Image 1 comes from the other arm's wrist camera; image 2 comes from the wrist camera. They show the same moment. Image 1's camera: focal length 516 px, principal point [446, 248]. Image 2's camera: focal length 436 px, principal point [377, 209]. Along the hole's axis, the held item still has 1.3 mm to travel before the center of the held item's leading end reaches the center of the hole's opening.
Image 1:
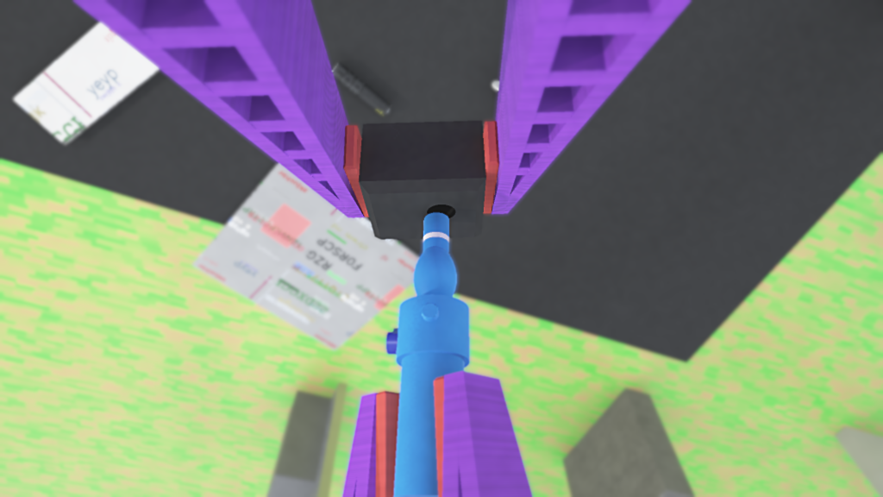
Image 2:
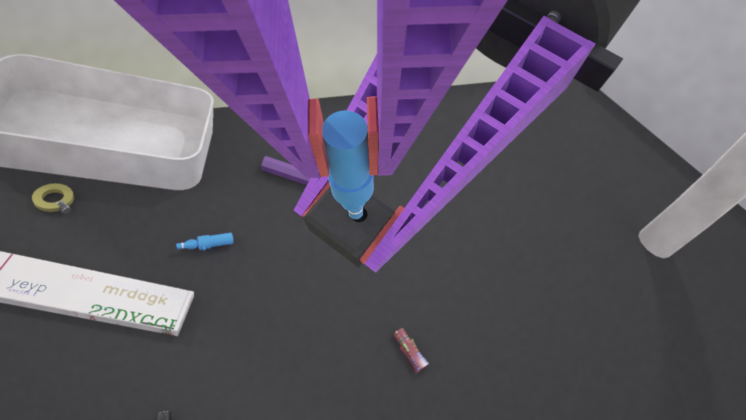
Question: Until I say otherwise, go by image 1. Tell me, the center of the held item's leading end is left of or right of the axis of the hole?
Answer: Left
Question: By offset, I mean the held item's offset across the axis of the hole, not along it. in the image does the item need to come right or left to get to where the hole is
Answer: right
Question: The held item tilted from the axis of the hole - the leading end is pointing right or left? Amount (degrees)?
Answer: Right, 2°
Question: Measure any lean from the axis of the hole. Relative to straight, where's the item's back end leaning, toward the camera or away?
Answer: It's leaning toward the camera.
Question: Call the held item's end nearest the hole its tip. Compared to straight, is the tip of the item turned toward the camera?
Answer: No
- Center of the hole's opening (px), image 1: [441, 212]
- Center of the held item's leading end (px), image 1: [436, 219]
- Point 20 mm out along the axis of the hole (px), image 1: [442, 304]
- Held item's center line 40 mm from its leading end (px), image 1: [431, 423]
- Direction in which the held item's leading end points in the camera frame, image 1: [0.01, -0.87, 0.50]
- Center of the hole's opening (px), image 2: [359, 214]
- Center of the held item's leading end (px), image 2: [355, 212]
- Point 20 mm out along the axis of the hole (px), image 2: [356, 192]
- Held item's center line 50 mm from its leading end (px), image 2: [345, 131]
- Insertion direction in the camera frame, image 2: [0.00, 0.35, 0.94]
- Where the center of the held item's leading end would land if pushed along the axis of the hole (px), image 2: [356, 213]
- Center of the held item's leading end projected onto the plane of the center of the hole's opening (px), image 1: [436, 213]
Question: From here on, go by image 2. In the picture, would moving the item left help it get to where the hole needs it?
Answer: No
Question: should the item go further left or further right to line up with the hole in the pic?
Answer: further right
